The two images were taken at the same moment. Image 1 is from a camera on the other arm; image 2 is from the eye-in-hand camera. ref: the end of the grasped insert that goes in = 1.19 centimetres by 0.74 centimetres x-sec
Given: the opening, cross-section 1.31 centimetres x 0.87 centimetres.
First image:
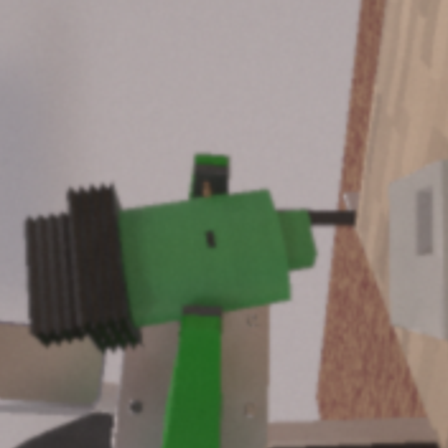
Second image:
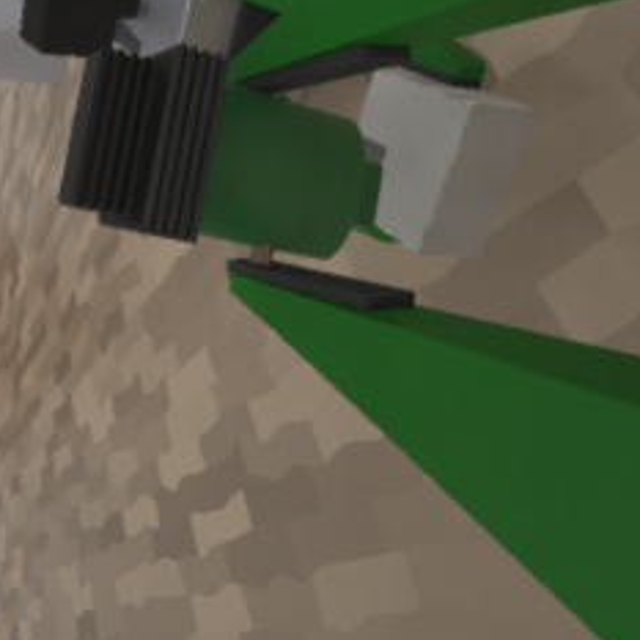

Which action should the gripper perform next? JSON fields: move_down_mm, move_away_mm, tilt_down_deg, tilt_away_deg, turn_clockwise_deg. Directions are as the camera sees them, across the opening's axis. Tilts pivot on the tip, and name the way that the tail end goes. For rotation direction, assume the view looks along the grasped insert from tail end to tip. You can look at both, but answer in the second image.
{"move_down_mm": -6.0, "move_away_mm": 22.3, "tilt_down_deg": 9, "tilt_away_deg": 3, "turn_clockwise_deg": 23}
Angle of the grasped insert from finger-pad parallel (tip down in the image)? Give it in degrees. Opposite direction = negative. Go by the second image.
12
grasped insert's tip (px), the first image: (310, 237)
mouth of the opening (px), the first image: (424, 221)
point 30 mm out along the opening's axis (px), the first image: (269, 220)
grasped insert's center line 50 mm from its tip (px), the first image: (80, 274)
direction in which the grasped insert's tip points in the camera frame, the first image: [0.97, -0.16, 0.19]
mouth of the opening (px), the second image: (366, 168)
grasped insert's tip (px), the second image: (365, 196)
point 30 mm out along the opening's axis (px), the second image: (251, 159)
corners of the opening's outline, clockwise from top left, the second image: (363, 135), (387, 148), (369, 201), (346, 186)
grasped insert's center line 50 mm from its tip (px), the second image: (131, 138)
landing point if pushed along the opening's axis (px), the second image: (441, 201)
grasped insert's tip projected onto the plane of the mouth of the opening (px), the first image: (387, 238)
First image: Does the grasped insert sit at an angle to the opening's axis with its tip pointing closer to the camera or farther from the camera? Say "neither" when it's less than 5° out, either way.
neither
